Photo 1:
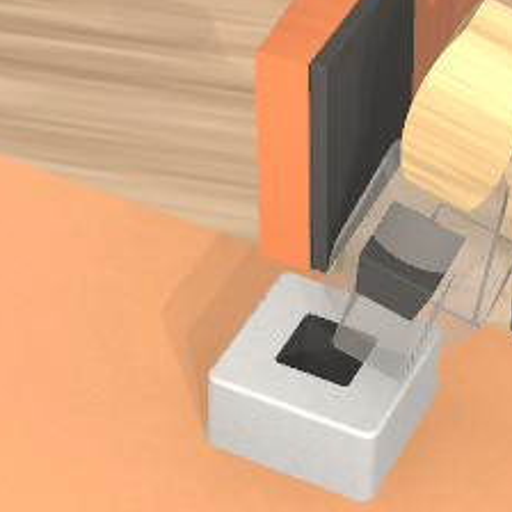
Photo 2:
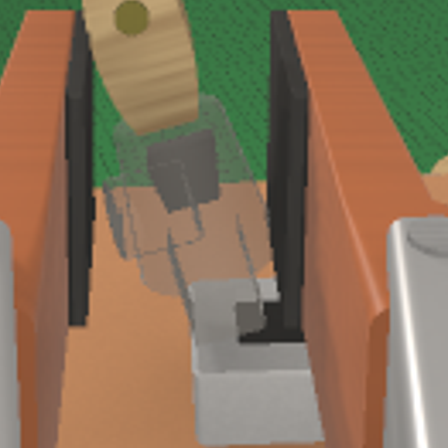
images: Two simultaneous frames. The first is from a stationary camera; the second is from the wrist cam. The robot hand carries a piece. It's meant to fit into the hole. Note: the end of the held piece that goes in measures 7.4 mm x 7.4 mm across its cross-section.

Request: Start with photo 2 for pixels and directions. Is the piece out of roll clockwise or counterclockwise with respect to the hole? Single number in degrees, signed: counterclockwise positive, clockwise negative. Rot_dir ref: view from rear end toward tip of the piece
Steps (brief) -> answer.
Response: Across its tip, its midline runs from [195, 328] to [263, 310]
Matched to the hole, that would run from [195, 327] to [263, 310]
So it's rolled about 1° counterclockwise
Answer: 1
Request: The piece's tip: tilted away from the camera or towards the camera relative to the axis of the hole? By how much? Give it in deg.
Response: towards, 3°
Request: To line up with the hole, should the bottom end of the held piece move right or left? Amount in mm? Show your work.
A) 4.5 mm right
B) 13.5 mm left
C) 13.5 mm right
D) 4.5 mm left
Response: Tip at [229, 319], hole at [272, 321]
Gap along the axis ≈ 1.8 mm
Pushed straight in, it lands at [230, 334]
Its miss has a component of 42.5 px left
Scale that way ≈ 9.54 px/mm
Offset = 42.5 / 9.54 = 4.5 mm
Answer: A
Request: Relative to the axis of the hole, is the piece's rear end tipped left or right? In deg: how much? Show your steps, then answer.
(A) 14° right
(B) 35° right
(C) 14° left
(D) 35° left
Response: Tip at [229, 319]
30 mm back along its center line: [148, 58]
If it were straight, that would be at [221, 56]
The difference has a component of 73.0 px left
At about 10.13 px/mm, that's 73.0 / 10.13 = 7.2 mm
Its rear end leans asin(7.2 / 30) = 14° that way, so its tip points right
Answer: C
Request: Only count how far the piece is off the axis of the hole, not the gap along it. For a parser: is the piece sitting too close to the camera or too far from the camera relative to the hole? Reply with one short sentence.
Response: It is too close to the camera.
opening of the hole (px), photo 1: [326, 349]
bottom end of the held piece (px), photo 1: [380, 338]
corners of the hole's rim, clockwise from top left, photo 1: [307, 312], [379, 338], [347, 388], [273, 361]
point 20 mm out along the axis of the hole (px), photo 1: [337, 185]
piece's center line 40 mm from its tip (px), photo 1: [499, 50]
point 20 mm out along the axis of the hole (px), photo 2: [268, 152]
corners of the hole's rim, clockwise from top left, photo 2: [233, 302], [304, 299], [312, 341], [238, 344]
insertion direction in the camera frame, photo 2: [0.04, 0.96, 0.29]
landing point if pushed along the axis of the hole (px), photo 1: [379, 352]
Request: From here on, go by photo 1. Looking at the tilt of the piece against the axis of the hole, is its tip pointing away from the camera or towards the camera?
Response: away
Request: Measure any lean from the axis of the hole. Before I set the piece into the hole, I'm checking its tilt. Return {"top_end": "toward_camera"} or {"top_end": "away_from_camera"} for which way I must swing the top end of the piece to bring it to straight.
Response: {"top_end": "away_from_camera"}
